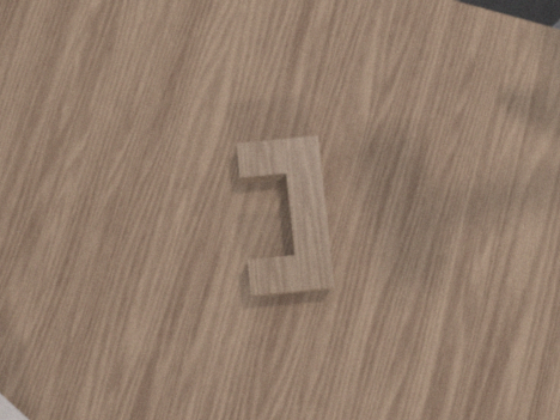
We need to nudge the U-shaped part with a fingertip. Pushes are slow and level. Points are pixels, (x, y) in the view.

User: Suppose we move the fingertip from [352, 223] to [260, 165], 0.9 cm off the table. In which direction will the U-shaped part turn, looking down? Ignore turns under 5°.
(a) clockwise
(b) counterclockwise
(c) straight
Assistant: b
